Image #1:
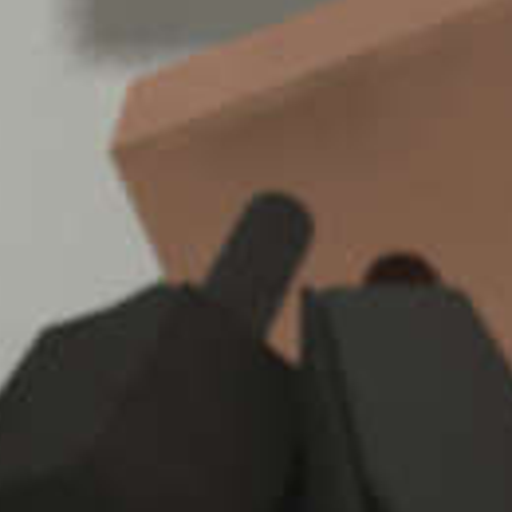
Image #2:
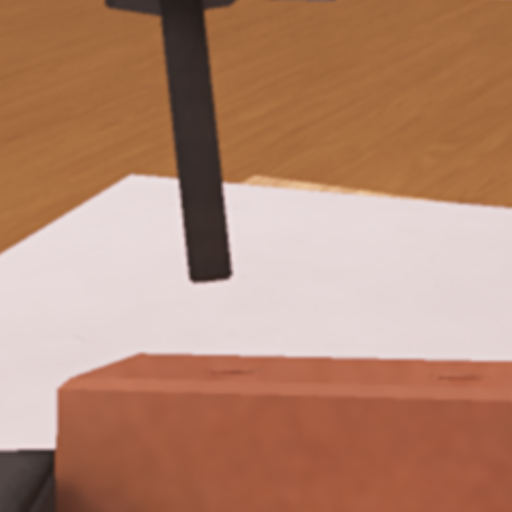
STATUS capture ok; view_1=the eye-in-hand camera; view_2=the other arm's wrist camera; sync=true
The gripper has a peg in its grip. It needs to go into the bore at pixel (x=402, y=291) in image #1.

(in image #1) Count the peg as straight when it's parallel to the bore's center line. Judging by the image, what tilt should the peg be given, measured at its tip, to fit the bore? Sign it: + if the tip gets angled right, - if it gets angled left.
-7.9°
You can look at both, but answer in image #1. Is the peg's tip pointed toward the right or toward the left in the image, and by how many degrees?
Toward the right, 7.9°
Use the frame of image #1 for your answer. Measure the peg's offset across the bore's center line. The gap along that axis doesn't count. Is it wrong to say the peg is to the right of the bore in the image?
Yes
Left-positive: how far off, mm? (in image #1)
8.9 mm
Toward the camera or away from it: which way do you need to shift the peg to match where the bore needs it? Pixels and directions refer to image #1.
Away
